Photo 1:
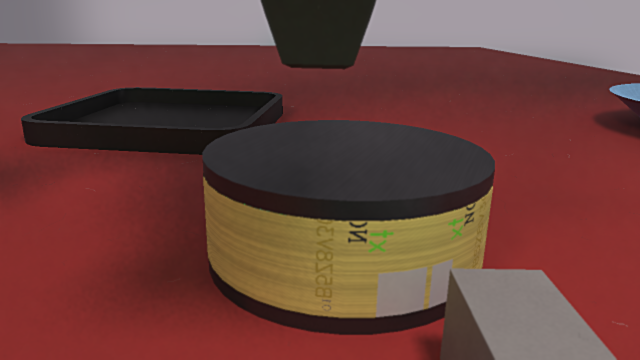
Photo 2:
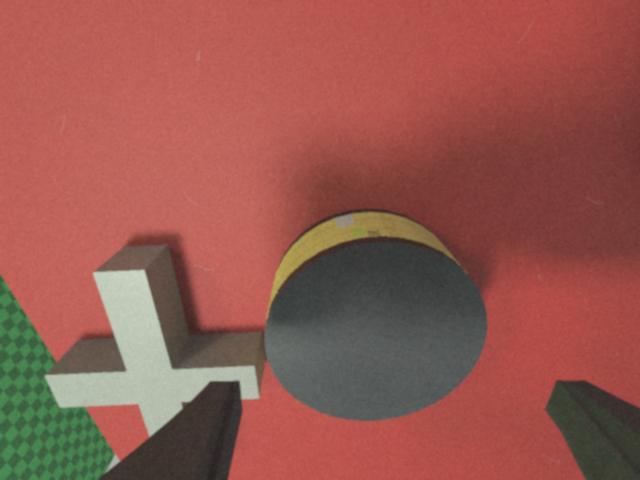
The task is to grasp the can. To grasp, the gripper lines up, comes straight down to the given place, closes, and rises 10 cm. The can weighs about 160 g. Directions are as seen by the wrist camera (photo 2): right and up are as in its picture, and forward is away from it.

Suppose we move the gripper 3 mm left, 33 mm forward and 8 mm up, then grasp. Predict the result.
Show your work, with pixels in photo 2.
Open fingertips: (253, 337) and (486, 337)
Their height above the table: 31 mm
Way in: clear.
The fingers overlap it by 4 mm from their tips.
Width at the pads: 84 mm
Once gripped, the pads press on it head-on.
Weight: about 160 g
Center of mass: (368, 315), 2 mm horizontally from the middle of where it's gripped
The pads can hold that.
Answer: It's held firmly, and lifts cleanly.
